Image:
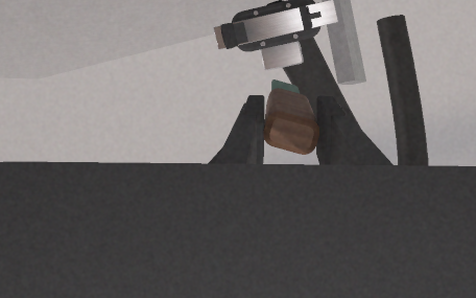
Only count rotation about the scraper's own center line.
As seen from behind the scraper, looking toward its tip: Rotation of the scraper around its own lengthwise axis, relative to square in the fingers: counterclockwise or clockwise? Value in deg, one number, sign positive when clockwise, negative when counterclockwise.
15
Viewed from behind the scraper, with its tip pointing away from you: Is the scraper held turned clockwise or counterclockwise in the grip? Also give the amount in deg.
clockwise, 15°
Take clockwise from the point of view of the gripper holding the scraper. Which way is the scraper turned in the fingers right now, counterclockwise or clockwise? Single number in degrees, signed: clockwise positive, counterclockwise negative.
15
